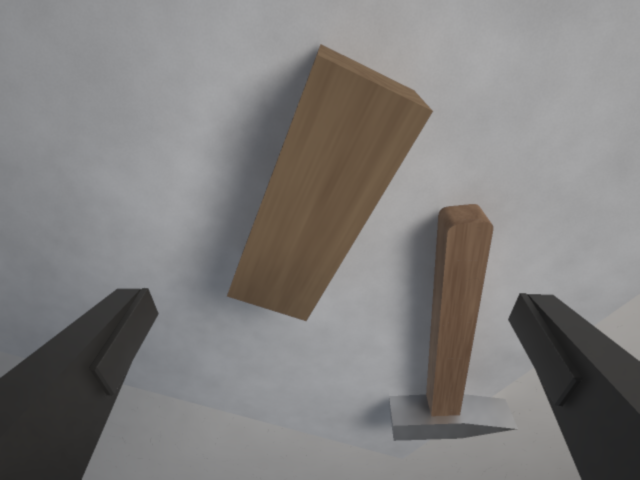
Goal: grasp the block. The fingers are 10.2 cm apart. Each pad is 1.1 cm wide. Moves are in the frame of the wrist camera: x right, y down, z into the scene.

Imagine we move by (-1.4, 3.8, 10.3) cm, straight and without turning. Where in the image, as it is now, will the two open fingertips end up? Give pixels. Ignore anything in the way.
(215, 333) and (388, 336)

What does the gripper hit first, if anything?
Nothing

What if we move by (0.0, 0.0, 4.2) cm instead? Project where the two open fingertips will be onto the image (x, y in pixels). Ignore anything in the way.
(203, 282) and (453, 285)
